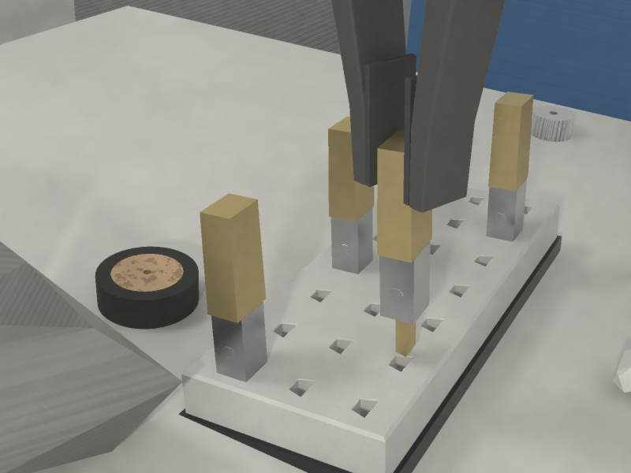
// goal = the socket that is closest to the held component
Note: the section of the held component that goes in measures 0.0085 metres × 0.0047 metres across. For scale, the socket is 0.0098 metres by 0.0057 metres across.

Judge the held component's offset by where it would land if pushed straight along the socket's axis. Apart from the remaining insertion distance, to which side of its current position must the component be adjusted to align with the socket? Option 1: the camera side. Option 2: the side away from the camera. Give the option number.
1
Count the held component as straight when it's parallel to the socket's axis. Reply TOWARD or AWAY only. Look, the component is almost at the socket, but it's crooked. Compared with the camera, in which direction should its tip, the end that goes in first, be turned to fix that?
TOWARD
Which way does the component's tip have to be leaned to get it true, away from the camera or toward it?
Toward
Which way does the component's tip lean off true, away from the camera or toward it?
Away
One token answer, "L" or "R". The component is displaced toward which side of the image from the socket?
R
